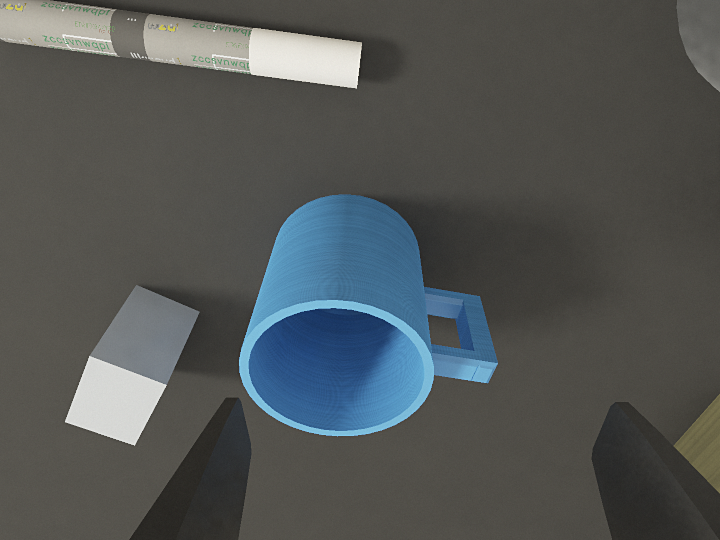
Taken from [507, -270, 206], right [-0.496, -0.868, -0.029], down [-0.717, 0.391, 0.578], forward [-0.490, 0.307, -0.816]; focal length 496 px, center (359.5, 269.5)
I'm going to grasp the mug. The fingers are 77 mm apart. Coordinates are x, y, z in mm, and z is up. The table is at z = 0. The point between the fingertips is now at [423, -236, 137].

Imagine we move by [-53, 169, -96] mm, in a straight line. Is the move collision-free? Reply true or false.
false

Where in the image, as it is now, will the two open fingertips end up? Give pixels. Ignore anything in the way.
[92, 424] and [235, 426]

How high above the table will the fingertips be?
41 mm

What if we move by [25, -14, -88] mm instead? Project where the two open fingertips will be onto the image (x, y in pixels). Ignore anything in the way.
[291, 147] and [526, 146]

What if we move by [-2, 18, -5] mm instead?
[197, 434] and [519, 438]

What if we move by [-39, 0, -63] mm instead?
[348, 339] and [564, 341]

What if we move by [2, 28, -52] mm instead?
[208, 312] and [449, 313]

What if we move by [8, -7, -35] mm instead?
[275, 290] and [569, 292]

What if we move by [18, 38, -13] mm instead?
[91, 385] and [401, 389]

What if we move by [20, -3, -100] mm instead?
[277, 161] and [491, 160]

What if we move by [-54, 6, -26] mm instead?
[352, 457] and [597, 461]
